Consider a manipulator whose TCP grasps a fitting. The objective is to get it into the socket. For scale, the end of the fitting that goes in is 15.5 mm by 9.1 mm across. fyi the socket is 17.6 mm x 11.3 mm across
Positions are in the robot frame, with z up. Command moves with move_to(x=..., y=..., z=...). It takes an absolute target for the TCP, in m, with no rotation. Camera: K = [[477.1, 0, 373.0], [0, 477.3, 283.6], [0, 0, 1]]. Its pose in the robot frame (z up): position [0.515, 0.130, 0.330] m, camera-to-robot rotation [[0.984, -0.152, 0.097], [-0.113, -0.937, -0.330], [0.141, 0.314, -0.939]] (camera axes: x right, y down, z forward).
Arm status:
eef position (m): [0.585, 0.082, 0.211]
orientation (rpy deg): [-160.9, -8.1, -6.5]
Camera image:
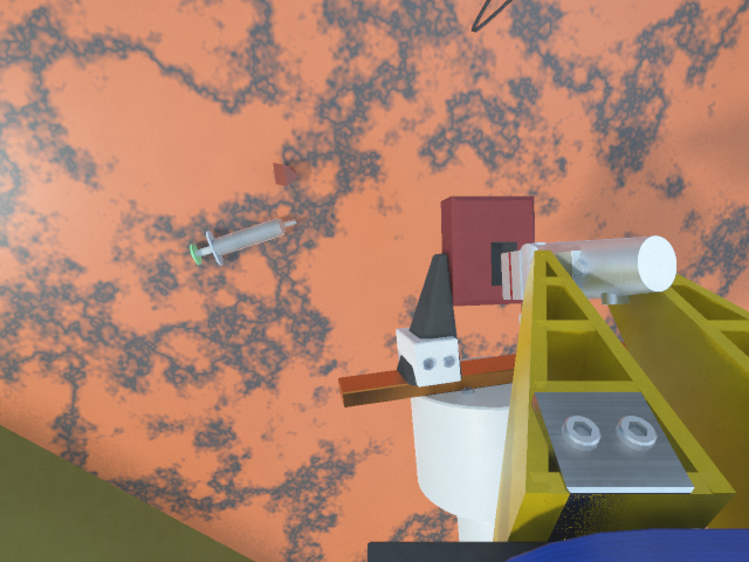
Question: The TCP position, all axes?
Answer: [0.585, 0.082, 0.211]

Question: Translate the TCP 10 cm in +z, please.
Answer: move_to(x=0.585, y=0.082, z=0.311)

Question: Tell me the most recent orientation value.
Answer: [-160.9, -8.1, -6.5]

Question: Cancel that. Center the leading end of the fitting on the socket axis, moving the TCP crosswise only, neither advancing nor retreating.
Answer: move_to(x=0.596, y=0.085, z=0.209)
